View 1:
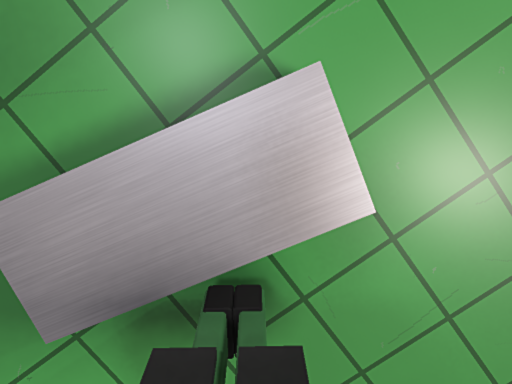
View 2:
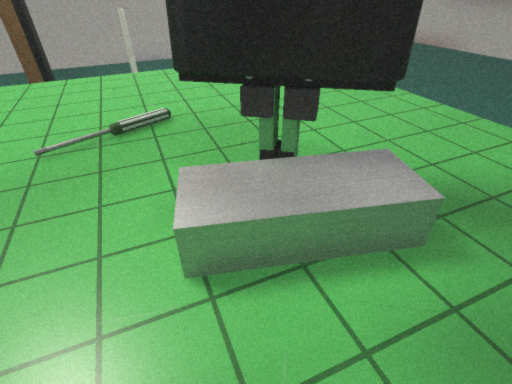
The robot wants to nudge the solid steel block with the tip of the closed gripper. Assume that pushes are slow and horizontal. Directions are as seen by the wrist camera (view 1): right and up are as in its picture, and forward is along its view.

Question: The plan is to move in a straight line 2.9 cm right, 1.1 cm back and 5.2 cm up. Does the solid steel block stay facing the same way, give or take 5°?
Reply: No
